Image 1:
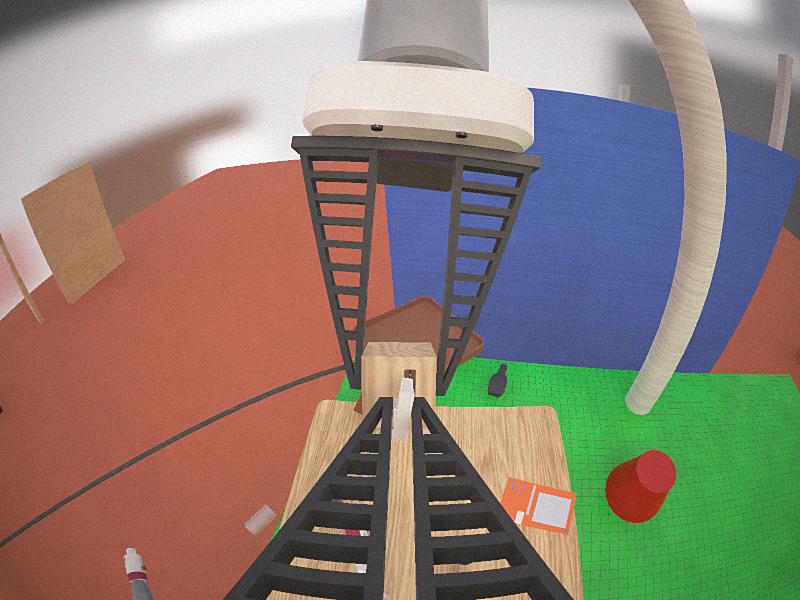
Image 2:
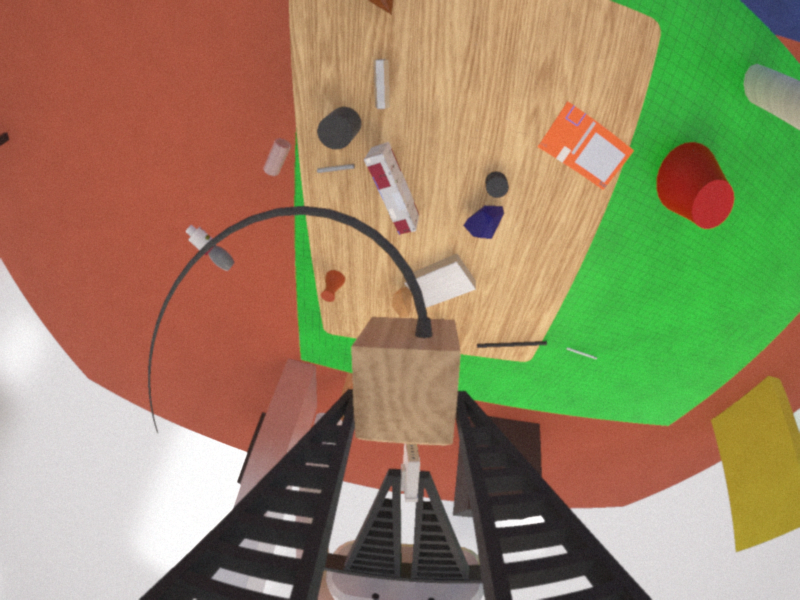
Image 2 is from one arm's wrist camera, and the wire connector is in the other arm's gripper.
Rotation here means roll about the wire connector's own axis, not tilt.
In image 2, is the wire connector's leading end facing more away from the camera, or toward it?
toward

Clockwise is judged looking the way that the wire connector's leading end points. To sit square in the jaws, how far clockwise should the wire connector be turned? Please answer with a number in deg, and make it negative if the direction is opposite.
-9.9

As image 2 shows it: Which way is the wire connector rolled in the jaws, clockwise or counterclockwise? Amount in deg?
counterclockwise, 9.9°
